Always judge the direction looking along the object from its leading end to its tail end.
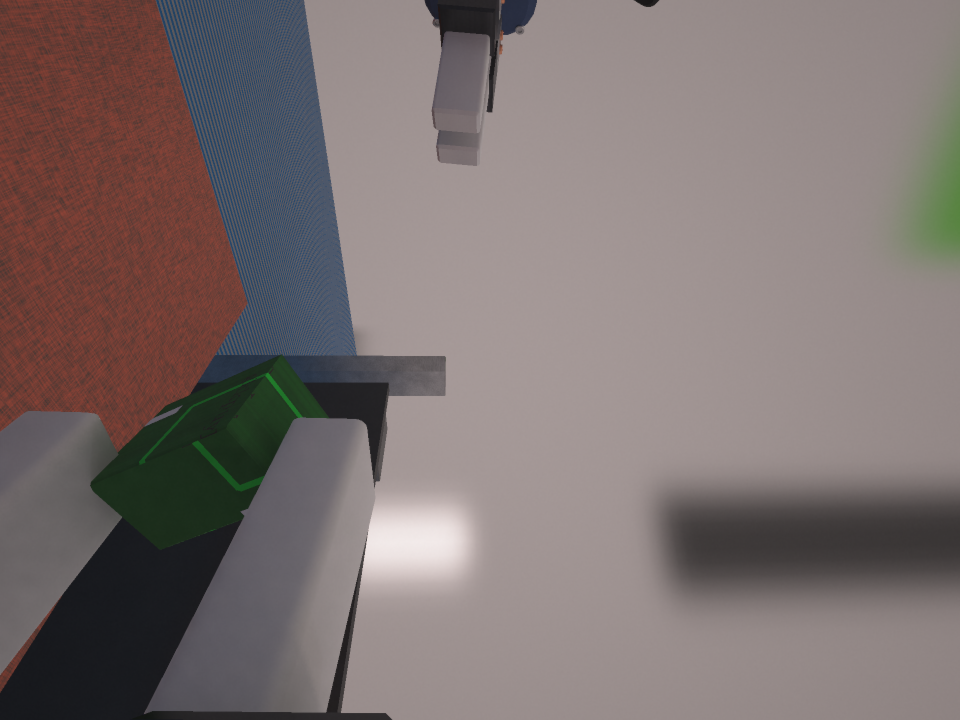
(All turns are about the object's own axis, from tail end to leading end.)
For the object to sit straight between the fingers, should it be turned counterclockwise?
yes

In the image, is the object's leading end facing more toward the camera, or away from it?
away

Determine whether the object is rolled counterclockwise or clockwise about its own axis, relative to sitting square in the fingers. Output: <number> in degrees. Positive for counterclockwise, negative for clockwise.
-26
